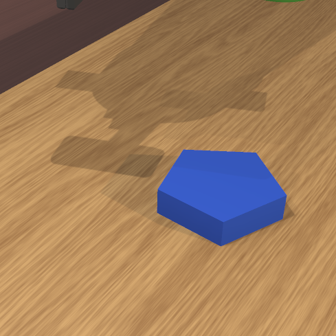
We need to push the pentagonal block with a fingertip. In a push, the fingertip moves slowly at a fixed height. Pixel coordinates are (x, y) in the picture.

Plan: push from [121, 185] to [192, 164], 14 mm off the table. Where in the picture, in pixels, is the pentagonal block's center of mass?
[220, 191]

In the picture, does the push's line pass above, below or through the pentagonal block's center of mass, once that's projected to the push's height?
Above it

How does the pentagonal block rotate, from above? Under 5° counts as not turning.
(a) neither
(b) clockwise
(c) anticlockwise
b
